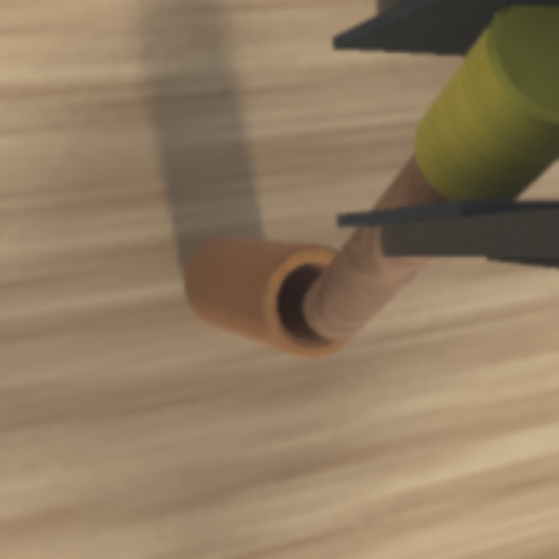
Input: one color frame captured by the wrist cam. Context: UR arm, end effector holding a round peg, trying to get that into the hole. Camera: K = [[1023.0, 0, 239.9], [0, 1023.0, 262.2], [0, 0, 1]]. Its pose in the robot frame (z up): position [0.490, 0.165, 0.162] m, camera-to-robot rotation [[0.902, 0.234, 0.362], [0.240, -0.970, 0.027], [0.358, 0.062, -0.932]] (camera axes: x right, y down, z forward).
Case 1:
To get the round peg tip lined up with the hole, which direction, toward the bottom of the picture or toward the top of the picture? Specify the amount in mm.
up, 0.6 mm

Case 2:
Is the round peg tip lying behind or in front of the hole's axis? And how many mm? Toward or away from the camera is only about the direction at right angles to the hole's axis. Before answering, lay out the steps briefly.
Tip at (333, 311), hole at (315, 302)
Gap along the axis ≈ 8.3 mm
Pushed straight in, it lands at (306, 304)
Its miss has a component of 8.5 px toward the viewer
Scale that way ≈ 6.58 px/mm
Offset = 8.5 / 6.58 = 1.3 mm
=> in front, 1.3 mm

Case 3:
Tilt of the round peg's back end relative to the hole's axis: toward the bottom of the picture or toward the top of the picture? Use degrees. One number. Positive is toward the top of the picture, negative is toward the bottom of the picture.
21

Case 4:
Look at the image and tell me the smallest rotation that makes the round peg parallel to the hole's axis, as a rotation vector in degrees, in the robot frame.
[21, 14, 0]

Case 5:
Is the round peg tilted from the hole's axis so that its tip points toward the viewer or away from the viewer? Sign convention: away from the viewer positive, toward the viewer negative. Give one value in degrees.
15

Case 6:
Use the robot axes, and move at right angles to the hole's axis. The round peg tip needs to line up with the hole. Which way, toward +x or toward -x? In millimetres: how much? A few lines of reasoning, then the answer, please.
Move toward the bottom of the picture ≈ -0.6 mm, along [0.01, -1.00, 0.00]
Move away from the viewer ≈ 1.3 mm, along [1.00, 0.01, 0.00]
x: -0.6 × 0.01 + 1.3 × 1.0 = 1.3 mm
=> +x, 1.3 mm

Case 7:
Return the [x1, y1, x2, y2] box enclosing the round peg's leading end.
[307, 286, 358, 336]

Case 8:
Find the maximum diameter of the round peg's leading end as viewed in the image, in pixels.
53 px

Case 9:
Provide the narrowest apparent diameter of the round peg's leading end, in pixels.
48 px

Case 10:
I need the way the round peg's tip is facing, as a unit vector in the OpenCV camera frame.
[-0.19, 0.35, 0.92]
